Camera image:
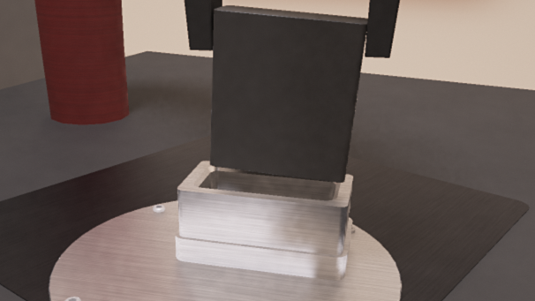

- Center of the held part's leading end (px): (279, 165)
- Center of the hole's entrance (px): (268, 181)
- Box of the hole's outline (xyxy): [195, 166, 337, 199]
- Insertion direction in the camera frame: [-0.03, 0.88, 0.47]
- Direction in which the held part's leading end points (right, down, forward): [-0.07, 0.88, 0.46]
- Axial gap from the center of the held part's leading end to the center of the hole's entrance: 9.7 mm
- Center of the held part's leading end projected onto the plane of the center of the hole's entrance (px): (278, 186)
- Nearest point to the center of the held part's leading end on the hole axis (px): (269, 161)
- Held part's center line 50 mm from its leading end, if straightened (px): (284, 48)
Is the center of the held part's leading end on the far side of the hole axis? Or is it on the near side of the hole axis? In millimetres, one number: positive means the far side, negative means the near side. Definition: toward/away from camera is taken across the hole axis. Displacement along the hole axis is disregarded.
-4.7
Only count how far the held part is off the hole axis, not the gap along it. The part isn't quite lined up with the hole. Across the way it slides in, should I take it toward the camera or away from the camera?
away
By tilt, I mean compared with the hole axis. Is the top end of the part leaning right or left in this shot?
Right.
